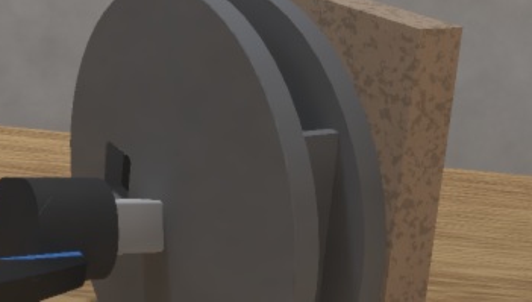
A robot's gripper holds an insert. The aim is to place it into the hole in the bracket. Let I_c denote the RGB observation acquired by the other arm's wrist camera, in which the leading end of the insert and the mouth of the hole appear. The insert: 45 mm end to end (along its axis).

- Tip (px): (150, 224)
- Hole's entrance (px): (116, 173)
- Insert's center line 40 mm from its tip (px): (28, 228)
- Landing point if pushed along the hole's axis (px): (153, 224)

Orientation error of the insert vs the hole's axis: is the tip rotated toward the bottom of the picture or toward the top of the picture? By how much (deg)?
Down, 5°

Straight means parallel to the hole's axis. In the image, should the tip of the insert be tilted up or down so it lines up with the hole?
up

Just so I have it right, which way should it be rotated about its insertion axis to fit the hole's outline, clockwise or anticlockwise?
Clockwise

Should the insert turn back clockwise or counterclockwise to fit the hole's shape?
clockwise

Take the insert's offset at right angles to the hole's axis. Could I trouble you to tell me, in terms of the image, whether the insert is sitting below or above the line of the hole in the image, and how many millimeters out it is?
Below, 16 mm

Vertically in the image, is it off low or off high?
Low

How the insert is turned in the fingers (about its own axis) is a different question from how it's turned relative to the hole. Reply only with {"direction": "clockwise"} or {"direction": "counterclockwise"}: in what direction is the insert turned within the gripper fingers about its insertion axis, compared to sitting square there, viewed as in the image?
{"direction": "counterclockwise"}

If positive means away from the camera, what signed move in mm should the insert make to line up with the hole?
+20 mm

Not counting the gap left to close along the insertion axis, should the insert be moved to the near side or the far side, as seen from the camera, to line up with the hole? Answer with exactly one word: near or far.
far

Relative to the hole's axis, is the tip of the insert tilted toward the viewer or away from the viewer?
Away

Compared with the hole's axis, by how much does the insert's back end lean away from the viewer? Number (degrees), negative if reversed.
-2
